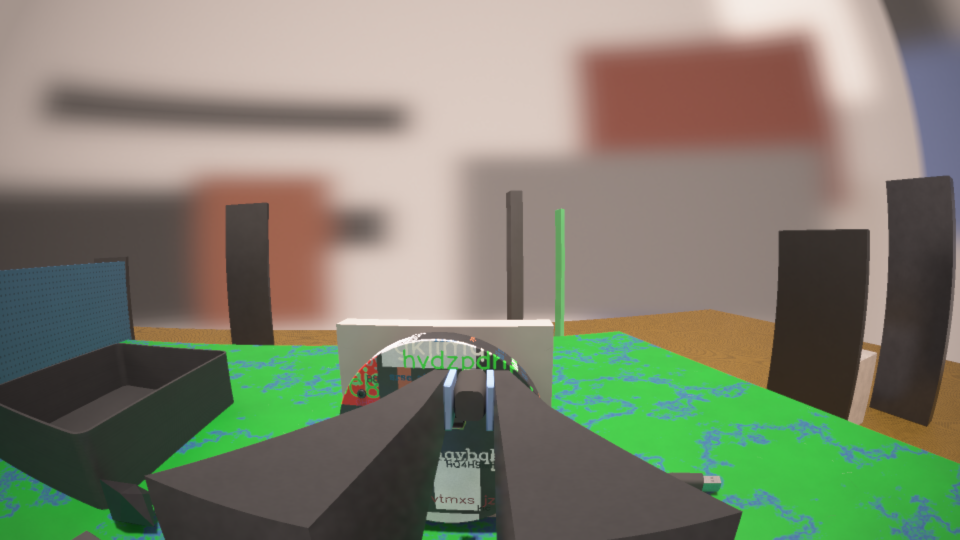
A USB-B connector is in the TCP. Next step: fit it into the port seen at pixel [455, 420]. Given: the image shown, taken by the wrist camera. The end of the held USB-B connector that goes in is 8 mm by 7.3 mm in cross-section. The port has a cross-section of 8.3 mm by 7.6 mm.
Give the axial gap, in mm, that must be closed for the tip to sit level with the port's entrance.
10 mm
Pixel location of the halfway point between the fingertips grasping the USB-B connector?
(471, 389)
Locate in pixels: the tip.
(473, 377)
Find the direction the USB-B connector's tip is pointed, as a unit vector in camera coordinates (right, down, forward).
[0.00, 0.02, 1.00]
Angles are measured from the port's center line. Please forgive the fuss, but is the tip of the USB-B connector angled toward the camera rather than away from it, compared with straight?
No
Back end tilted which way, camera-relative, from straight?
Toward the camera.
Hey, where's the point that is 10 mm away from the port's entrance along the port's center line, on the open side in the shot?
(453, 430)
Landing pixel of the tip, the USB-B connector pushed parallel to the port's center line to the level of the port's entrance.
(474, 370)
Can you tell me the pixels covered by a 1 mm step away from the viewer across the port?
1.9
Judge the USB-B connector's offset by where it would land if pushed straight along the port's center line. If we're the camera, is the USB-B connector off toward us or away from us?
toward us
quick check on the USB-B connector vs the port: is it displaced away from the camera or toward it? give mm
toward the camera, 27 mm
